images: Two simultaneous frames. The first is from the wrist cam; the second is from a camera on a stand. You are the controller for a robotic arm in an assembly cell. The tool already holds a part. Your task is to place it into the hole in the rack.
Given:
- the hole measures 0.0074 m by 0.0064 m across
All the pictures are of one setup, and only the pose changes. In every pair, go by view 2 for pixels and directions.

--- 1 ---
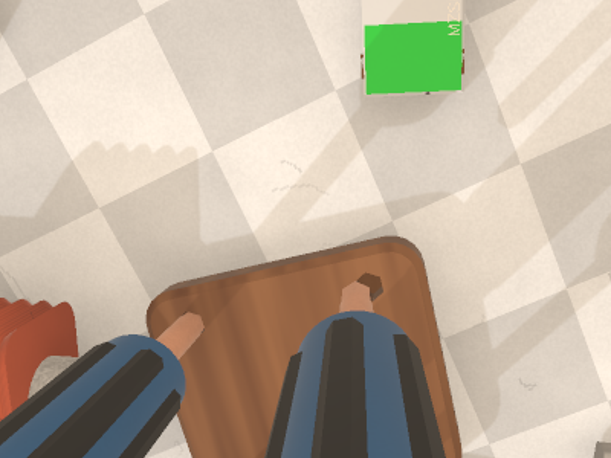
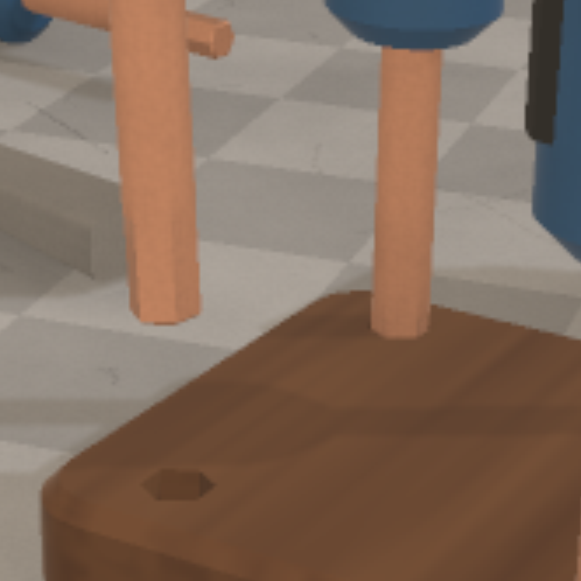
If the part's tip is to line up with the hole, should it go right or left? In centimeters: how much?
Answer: Right, 0.1 cm

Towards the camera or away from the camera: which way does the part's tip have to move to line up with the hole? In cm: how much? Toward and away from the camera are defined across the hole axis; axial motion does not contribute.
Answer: Away, 0.3 cm
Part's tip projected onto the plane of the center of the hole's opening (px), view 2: (167, 500)

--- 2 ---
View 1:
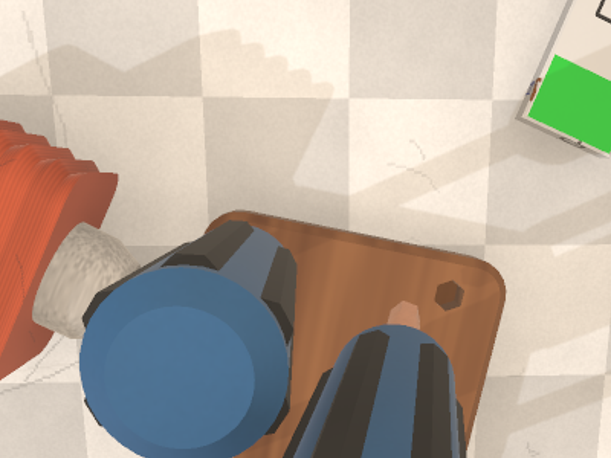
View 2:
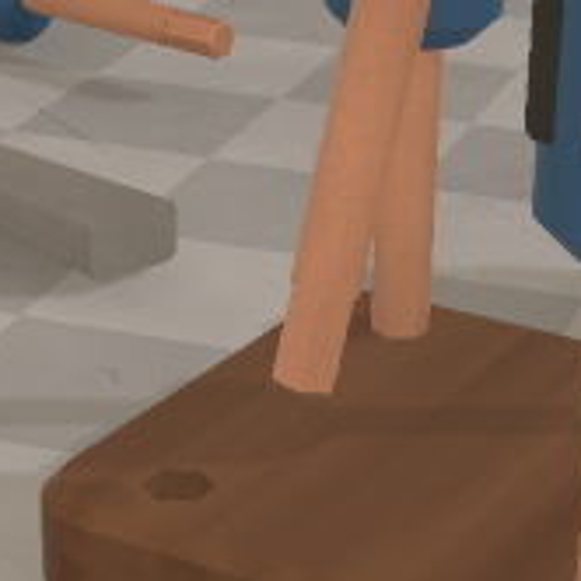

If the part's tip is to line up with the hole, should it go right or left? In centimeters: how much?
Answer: Left, 1.2 cm

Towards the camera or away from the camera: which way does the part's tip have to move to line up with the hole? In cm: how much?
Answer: Away, 0.2 cm
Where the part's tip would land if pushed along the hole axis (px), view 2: (300, 495)

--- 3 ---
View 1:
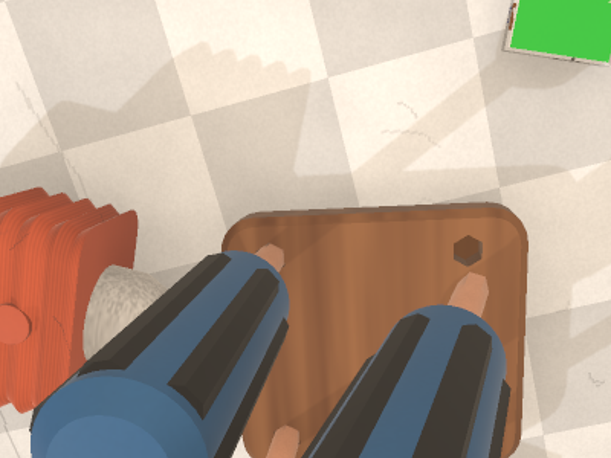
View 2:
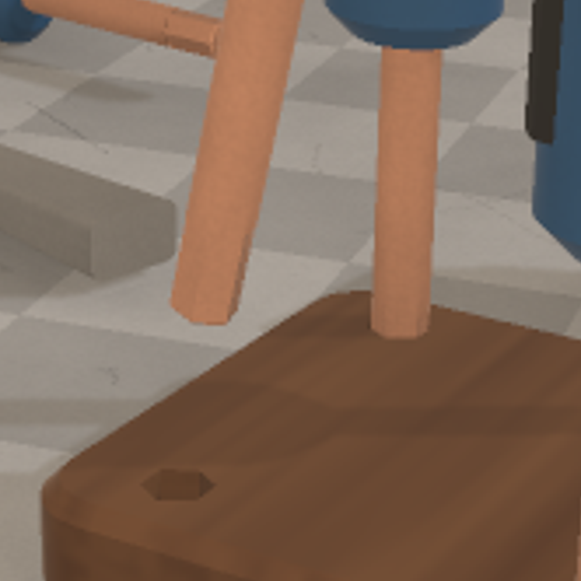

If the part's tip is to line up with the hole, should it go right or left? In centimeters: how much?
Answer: Left, 0.2 cm

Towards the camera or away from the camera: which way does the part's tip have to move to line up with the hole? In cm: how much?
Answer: Towards, 0.3 cm
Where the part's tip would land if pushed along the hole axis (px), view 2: (202, 469)
